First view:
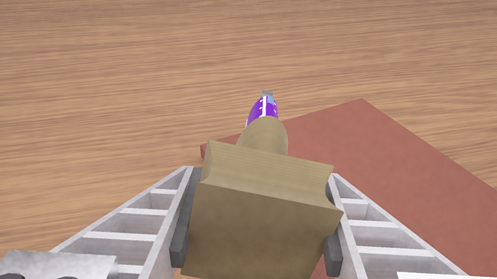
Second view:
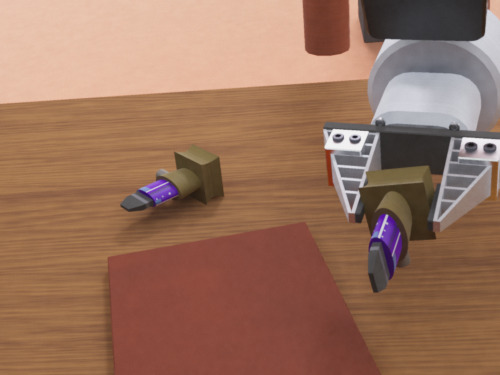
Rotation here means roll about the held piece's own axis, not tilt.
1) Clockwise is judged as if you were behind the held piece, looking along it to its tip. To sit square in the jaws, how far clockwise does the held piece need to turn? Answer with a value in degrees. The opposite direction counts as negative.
-11.2
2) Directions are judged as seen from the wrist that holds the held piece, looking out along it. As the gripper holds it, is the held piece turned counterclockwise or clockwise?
clockwise
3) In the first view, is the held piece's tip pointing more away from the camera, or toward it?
away
